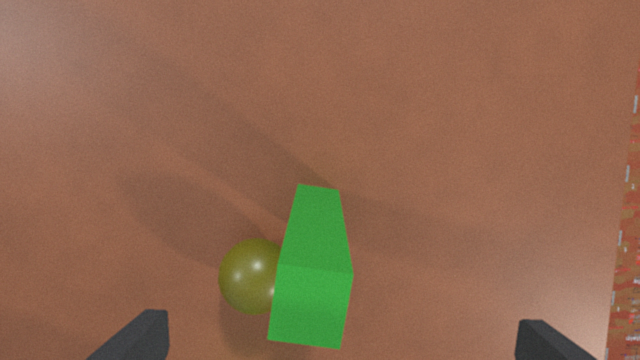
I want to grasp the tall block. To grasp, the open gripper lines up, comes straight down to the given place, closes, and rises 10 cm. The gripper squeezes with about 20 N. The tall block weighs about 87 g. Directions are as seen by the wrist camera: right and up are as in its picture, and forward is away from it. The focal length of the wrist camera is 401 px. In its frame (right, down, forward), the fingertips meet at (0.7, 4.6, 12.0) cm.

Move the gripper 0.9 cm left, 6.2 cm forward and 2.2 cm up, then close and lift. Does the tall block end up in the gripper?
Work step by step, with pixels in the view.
Open fingertips: (199, 228) and (428, 234)
Their height above the table: 7.9 cm
Way in: clear.
The fingers overlap it by 4.4 cm from their tips.
Width at the pads: 2.7 cm
Once gripped, the pads press on it head-on.
Weight: about 87 g
Center of mass: (313, 243), 1.3 cm horizontally from the middle of where it's gripped
The pads can hold that.
Answer: Yes
